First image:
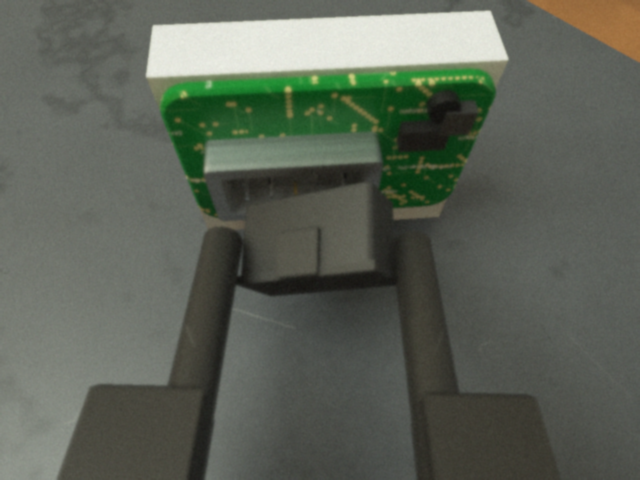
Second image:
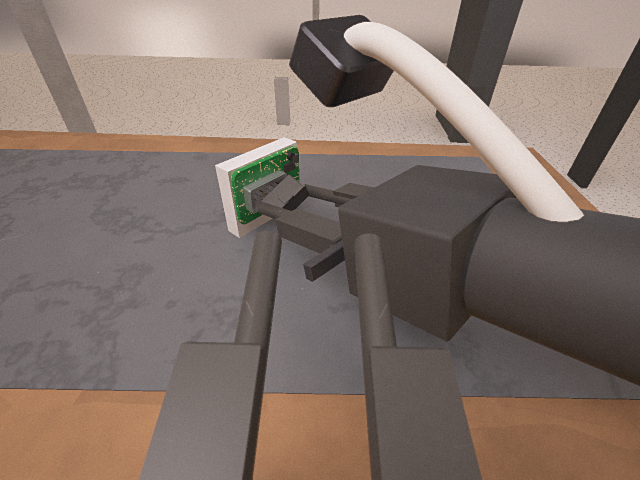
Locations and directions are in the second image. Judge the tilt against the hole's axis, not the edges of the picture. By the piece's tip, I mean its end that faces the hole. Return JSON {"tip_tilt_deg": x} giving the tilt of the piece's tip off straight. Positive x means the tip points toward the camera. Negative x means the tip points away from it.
{"tip_tilt_deg": 3}
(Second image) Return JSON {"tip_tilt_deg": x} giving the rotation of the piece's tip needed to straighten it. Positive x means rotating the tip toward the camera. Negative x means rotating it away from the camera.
{"tip_tilt_deg": -3}
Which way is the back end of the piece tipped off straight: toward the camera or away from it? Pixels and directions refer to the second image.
The back end is tipped away from the camera.
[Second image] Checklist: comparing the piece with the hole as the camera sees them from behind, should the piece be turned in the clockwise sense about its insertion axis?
Yes
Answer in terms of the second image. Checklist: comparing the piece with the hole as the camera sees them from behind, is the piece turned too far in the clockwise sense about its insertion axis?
No
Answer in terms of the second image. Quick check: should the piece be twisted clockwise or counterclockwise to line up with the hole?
clockwise
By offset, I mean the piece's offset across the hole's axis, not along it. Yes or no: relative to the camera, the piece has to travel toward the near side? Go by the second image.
Yes
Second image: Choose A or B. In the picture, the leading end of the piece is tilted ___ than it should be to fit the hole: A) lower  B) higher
B
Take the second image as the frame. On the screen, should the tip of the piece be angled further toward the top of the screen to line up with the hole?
No
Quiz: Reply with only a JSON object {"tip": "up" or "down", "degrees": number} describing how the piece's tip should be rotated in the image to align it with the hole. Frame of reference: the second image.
{"tip": "down", "degrees": 11}
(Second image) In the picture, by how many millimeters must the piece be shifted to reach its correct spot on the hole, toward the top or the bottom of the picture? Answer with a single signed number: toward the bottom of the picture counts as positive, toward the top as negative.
+3.6 mm
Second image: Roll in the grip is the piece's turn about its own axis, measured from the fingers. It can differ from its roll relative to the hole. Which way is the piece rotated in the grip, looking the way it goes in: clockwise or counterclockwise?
counterclockwise
